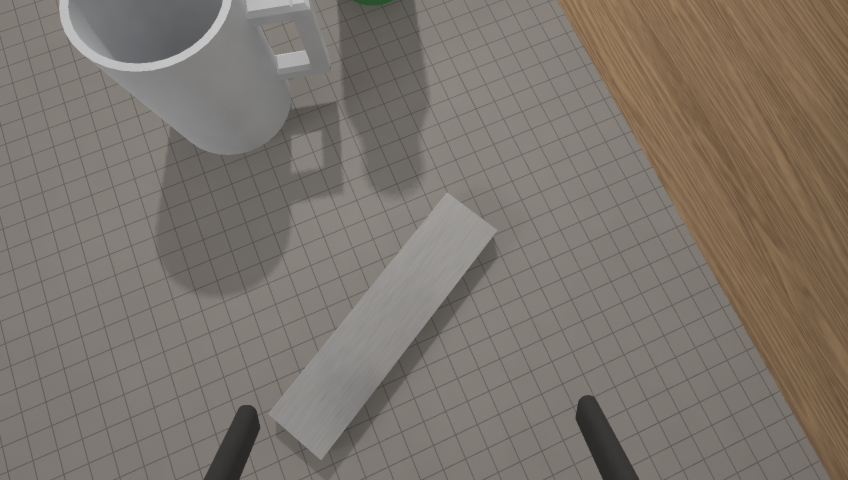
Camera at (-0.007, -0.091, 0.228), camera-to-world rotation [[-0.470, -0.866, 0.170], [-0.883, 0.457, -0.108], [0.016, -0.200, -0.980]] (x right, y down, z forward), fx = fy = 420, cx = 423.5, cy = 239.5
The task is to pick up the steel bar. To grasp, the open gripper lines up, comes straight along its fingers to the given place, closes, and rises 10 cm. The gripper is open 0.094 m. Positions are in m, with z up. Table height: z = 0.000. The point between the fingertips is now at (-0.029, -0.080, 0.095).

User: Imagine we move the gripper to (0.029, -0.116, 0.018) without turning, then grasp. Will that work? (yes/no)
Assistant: no

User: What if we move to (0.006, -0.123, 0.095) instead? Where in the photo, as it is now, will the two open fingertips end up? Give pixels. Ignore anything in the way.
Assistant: (342, 246) and (632, 240)

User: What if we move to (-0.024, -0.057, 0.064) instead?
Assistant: (228, 416) and (486, 408)

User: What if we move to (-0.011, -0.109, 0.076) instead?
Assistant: (336, 316) and (599, 309)

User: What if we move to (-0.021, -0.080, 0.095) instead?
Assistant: (250, 391) and (561, 383)
